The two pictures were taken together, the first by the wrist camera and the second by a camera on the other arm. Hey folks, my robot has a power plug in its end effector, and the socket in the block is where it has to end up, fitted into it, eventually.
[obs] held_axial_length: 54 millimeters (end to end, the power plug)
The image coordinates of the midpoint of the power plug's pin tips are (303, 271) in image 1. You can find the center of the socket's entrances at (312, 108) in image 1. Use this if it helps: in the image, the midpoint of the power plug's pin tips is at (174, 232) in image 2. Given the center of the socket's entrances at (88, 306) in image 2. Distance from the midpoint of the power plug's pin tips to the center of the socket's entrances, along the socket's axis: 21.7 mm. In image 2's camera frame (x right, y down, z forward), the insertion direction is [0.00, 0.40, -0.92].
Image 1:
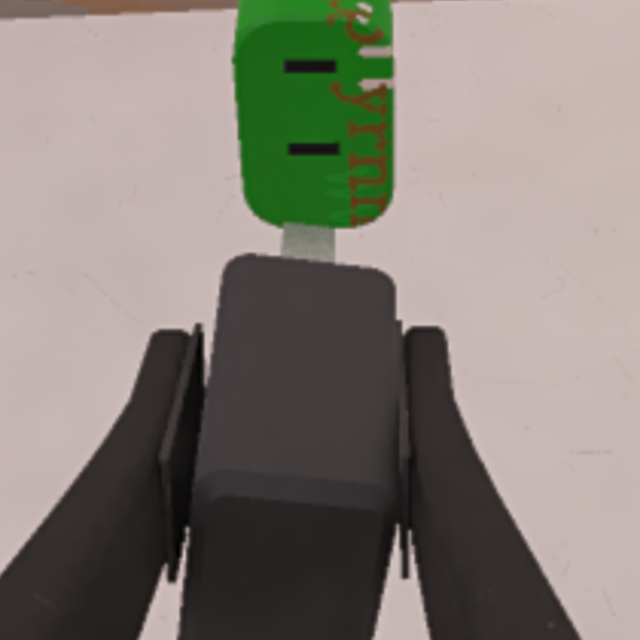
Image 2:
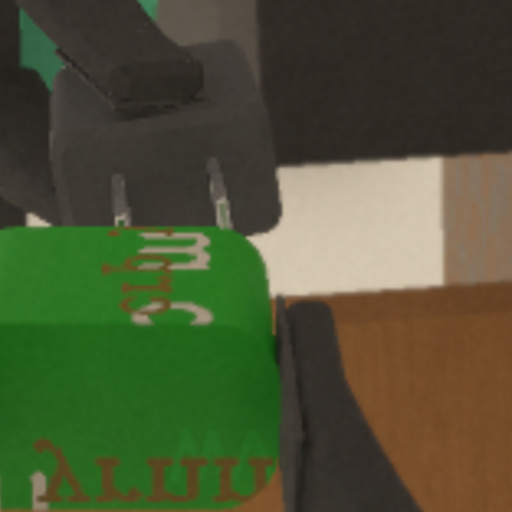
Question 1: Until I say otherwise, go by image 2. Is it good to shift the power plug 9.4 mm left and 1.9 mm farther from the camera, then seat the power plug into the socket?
No. Tilt the power plug's tail end 4° right, pivoting on its tip. Twist it 9° counterclockwise, as seen from its tail end. Then make that move, and guide it straight in.
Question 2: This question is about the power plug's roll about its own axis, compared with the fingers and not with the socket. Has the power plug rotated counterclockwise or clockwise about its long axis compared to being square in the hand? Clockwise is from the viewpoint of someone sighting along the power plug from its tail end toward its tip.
Clockwise
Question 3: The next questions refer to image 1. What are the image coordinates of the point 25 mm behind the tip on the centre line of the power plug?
(294, 403)
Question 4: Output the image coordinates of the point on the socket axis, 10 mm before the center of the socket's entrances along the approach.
(310, 152)
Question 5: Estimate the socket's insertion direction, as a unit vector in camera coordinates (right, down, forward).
[-0.03, -0.65, 0.76]
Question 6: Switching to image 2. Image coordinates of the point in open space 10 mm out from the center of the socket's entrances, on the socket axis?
(93, 273)
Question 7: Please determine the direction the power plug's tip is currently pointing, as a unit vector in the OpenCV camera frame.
[0.06, 0.40, -0.91]
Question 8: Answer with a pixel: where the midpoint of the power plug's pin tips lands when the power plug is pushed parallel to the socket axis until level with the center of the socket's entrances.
(173, 298)
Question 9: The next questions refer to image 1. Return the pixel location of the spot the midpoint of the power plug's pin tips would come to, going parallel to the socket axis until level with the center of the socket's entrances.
(307, 168)
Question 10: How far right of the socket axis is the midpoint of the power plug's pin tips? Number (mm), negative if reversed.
-0.3
